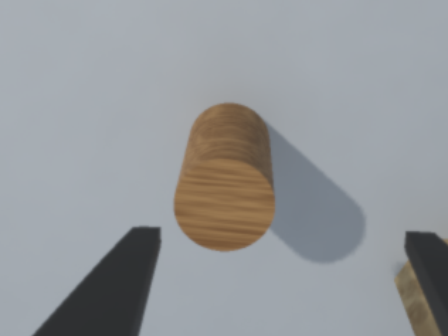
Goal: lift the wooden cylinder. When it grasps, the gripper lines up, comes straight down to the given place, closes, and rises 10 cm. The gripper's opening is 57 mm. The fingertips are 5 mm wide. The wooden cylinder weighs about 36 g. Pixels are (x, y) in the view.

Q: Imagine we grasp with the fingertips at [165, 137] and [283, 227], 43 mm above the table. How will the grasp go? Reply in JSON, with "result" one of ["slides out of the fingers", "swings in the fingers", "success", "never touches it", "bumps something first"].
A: {"result": "success"}
